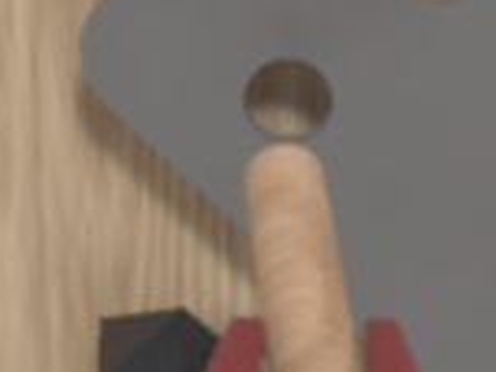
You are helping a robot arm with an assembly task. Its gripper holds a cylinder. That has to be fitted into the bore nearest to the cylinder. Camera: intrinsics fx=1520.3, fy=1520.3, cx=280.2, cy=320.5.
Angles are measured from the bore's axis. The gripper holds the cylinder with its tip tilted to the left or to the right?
The tip is tilted to the left.
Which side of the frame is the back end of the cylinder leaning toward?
Right
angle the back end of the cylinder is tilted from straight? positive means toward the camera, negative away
-9°
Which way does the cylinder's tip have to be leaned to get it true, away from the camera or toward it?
Away
